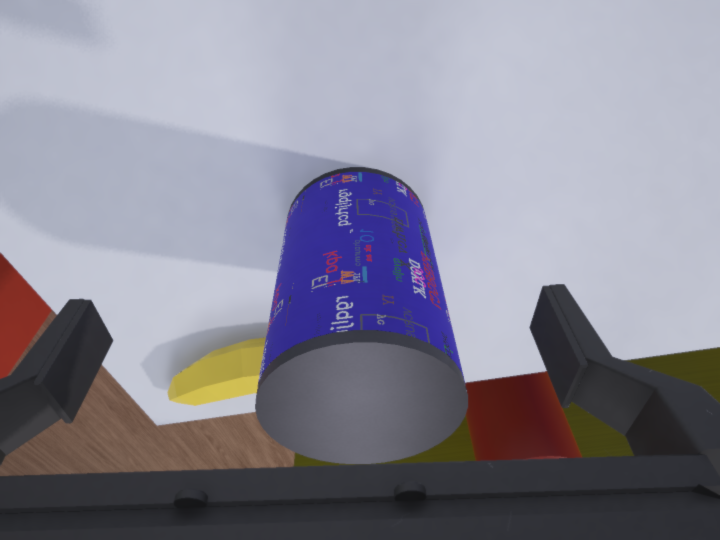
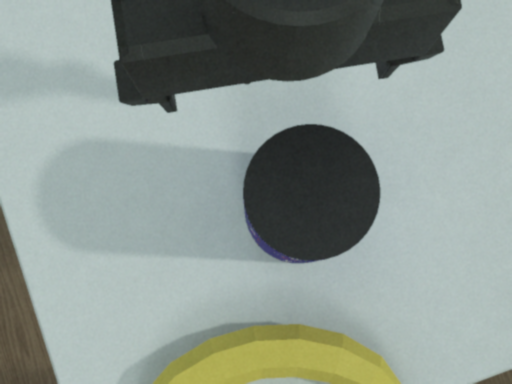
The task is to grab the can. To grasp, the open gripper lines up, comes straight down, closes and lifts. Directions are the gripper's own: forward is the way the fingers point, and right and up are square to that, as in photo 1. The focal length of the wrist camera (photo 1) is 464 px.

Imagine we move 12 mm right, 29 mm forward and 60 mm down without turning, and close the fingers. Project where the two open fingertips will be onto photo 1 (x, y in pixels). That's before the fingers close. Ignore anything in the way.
[224, 373] and [507, 364]

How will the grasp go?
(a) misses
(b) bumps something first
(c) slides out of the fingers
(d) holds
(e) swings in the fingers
d
